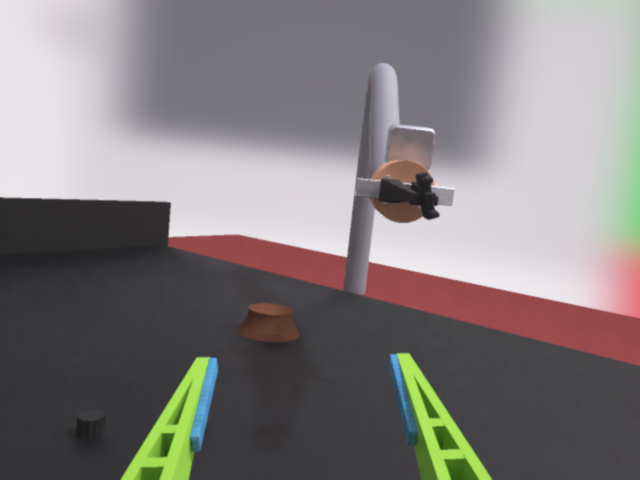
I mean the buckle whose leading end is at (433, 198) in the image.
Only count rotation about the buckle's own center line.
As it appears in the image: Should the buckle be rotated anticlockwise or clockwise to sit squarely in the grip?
clockwise
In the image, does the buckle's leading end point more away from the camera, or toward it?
toward
